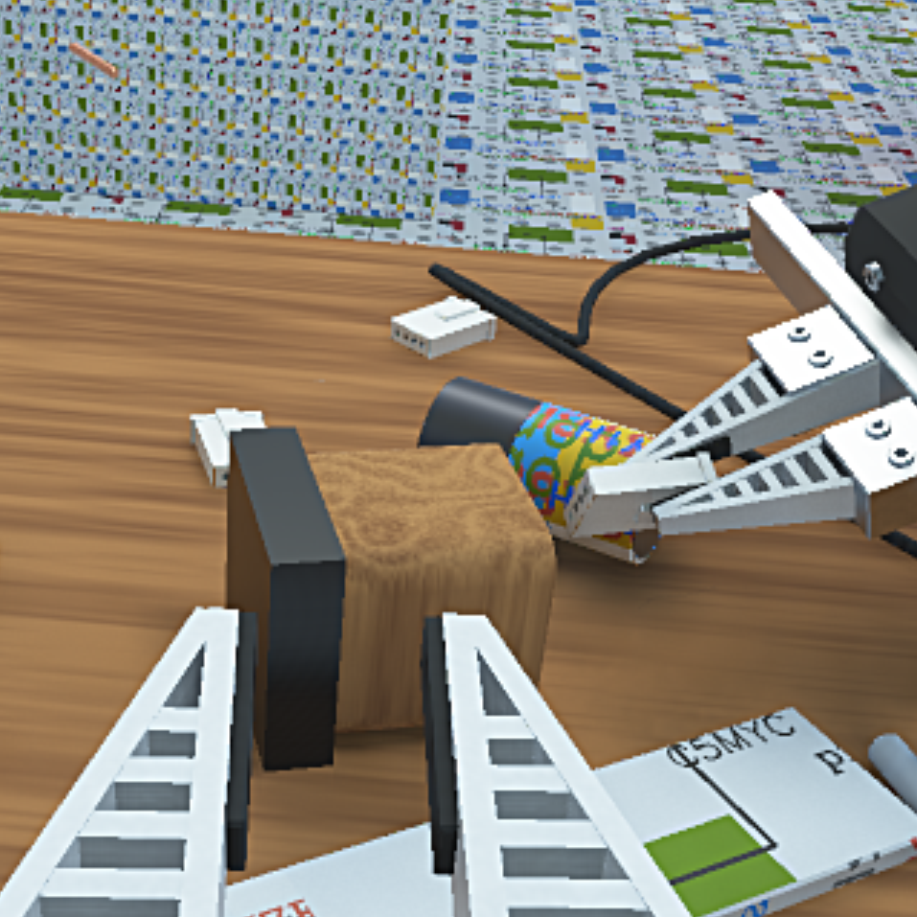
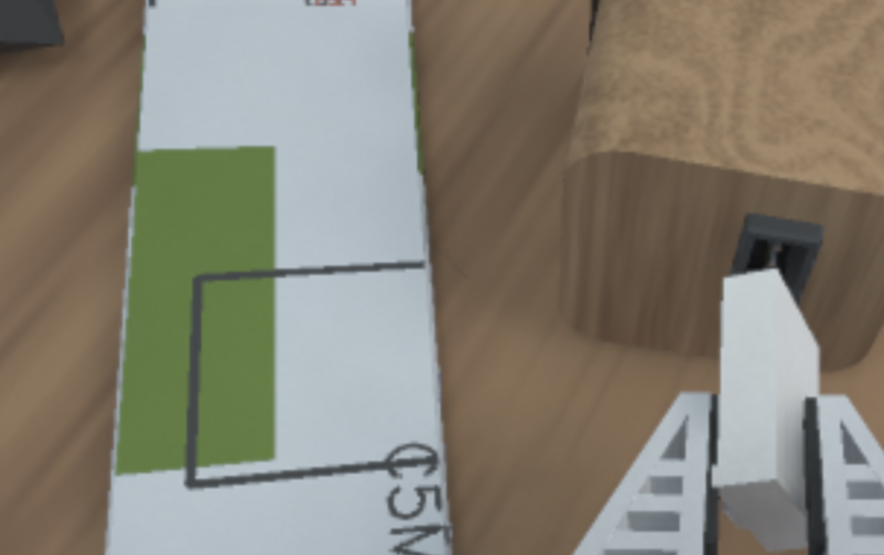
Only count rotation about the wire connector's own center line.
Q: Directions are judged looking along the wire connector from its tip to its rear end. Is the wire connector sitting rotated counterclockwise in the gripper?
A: No
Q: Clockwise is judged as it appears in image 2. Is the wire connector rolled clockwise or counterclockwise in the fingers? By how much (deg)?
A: Counterclockwise, 20°
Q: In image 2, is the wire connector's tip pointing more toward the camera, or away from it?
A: Away
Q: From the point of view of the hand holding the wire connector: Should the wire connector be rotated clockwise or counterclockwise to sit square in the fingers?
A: Clockwise
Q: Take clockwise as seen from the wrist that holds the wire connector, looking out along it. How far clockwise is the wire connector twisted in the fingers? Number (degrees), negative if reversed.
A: -20
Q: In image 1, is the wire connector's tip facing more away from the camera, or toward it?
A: Toward
